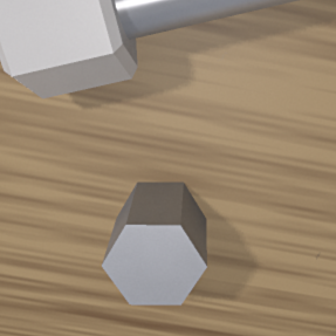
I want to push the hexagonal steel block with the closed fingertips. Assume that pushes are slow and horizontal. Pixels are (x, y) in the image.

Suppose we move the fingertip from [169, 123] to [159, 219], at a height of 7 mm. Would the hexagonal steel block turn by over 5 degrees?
No.
